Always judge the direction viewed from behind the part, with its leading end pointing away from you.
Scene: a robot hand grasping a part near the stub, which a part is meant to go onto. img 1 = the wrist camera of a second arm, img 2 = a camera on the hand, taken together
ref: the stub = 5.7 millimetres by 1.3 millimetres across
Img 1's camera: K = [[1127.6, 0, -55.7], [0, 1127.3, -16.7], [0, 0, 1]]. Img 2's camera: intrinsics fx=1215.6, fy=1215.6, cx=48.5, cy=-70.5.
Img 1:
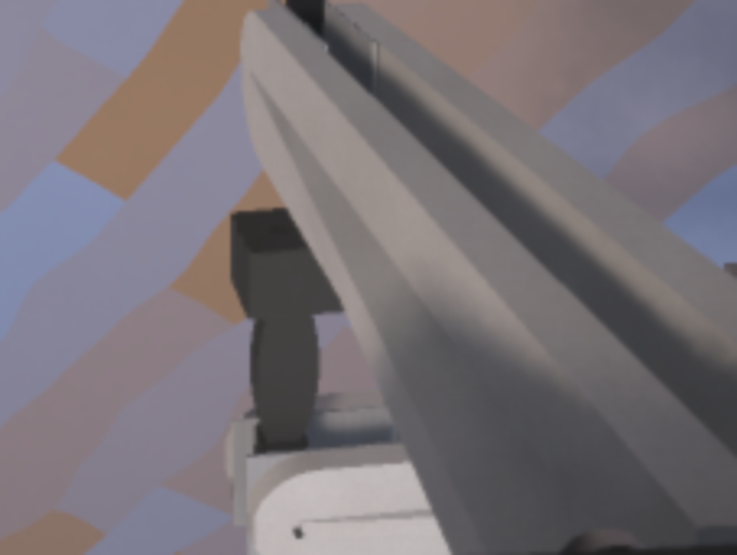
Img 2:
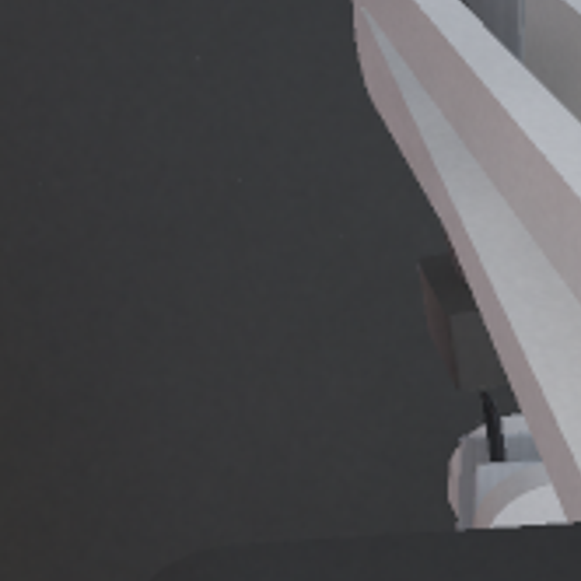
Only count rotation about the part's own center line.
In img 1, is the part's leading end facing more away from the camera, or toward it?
toward

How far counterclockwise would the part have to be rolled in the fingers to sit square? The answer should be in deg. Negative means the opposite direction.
0.0

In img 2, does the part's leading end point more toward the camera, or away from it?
away
